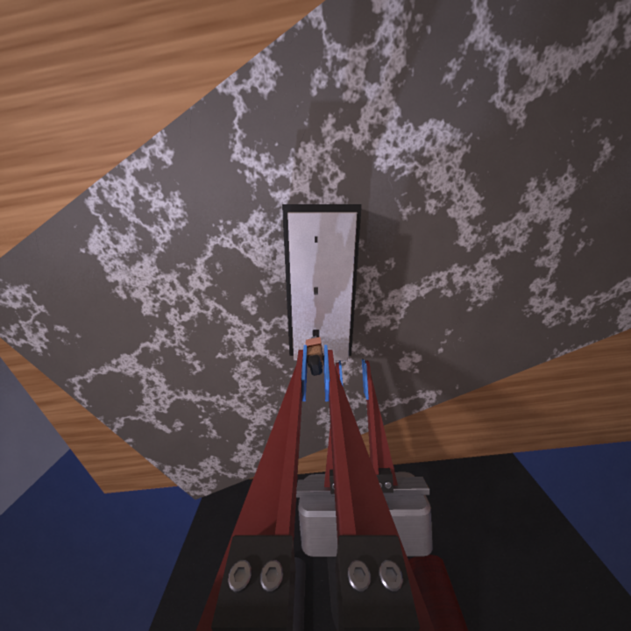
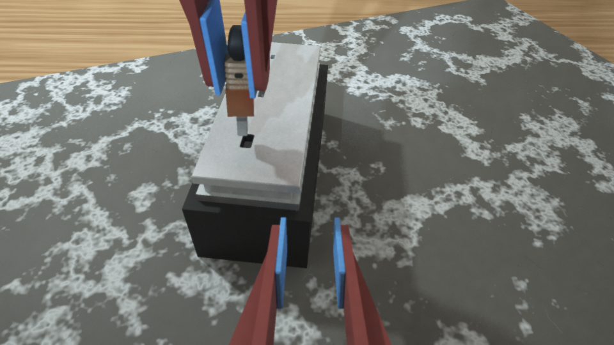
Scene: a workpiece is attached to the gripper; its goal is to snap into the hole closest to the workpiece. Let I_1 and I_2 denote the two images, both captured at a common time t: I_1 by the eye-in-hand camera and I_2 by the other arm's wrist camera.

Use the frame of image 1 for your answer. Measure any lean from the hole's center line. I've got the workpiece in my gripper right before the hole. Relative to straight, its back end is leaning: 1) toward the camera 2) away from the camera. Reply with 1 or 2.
1
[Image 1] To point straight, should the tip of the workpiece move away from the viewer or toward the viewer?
toward
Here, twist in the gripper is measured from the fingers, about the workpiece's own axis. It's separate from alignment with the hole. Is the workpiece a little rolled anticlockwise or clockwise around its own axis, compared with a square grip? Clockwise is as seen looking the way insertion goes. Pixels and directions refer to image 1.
Anticlockwise
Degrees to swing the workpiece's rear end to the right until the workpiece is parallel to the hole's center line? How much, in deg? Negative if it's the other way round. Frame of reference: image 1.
-1
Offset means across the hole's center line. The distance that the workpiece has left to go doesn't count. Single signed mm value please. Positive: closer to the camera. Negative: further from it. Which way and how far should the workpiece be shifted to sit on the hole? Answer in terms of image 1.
2
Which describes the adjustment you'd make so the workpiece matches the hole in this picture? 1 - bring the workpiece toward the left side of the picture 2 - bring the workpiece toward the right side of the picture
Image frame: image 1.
2
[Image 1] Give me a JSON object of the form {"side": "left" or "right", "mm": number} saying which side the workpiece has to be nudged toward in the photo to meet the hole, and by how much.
{"side": "right", "mm": 1}
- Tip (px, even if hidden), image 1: (314, 341)
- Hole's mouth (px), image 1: (316, 334)
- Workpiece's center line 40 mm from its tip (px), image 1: (315, 365)
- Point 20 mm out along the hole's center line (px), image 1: (316, 347)
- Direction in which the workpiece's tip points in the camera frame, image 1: [-0.01, -0.27, 0.96]
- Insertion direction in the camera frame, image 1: [0.00, -0.39, 0.92]
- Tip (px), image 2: (242, 130)
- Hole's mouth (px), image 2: (247, 140)
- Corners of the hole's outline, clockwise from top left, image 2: (244, 134), (253, 135), (250, 147), (240, 146)
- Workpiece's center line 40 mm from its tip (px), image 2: (237, 40)
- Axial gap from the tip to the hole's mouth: 7 mm
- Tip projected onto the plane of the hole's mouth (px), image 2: (244, 143)
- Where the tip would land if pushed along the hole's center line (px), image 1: (314, 336)
